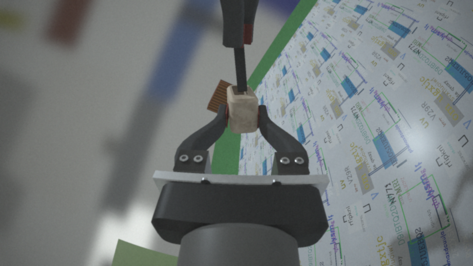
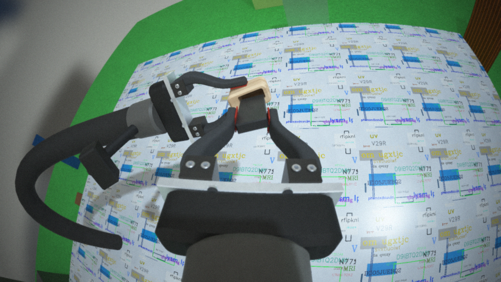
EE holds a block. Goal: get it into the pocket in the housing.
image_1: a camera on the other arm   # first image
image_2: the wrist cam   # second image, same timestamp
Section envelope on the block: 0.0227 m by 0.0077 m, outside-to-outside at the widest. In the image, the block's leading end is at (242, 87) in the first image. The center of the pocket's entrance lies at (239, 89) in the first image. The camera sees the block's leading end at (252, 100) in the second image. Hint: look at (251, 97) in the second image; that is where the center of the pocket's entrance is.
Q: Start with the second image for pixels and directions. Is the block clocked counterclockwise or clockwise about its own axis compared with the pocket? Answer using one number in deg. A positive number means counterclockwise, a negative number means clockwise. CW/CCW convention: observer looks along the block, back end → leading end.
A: -7

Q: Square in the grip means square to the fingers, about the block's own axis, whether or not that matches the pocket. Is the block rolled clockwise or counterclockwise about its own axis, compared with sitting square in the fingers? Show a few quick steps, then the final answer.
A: Across its leading end, its midline runs from (242, 103) to (263, 97)
Square in the fingers, that would run from (241, 100) to (264, 100)
So it's rolled about 17° counterclockwise
Answer: Counterclockwise

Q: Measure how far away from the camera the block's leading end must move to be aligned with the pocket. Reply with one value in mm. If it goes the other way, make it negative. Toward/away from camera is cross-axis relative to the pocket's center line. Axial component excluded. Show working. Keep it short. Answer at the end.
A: The second image: leading end at (252, 100), pocket at (251, 97)
The first image: leading end at (242, 87), pocket at (239, 89)
Let g be the gap along the axis, d the offset away from the second image's camera, and s the offset to the right in the second image
s ≈ 1.1 mm
In the second image it looks 3.0 mm out along the axis: 0.36 g + 0.93 d - 0.01 s = 3.0
In the first image it looks 1.7 mm out along the axis: 0.95 g - 0.07 d + 0.29 s = 1.7
Solving: g = 1.6 mm, d = 2.6 mm
Answer: -2.6

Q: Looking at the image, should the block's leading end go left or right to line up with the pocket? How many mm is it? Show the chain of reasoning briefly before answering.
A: Leading end at (252, 100), pocket at (251, 97)
Gap along the axis ≈ 1.7 mm
Pushed straight in, it lands at (252, 99)
Its miss has a component of 1.1 px right
Scale that way ≈ 1.03 px/mm
Offset = 1.1 / 1.03 = 1.1 mm
Answer: Left, 1.1 mm

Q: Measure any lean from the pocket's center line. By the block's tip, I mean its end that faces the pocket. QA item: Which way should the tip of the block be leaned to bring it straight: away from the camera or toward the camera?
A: The tip should be leaned 4° toward the camera.

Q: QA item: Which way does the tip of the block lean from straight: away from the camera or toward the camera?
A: The tip leans 4° away from the camera.

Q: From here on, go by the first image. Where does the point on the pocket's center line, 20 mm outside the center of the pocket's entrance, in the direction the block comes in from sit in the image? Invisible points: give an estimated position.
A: (238, 66)

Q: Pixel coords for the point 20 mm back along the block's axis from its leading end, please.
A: (240, 64)

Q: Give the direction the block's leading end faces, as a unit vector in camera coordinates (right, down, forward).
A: [0.09, 0.86, 0.51]

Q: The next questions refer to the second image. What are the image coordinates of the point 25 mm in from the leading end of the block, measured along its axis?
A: (252, 109)

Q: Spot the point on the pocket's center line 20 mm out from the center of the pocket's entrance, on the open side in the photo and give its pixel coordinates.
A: (251, 105)

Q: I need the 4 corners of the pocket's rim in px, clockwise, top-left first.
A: (237, 97), (262, 87), (266, 97), (241, 106)

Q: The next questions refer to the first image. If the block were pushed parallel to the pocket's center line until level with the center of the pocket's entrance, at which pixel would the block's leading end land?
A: (242, 89)

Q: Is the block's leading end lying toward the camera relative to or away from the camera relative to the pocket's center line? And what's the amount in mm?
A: Away, 0.5 mm
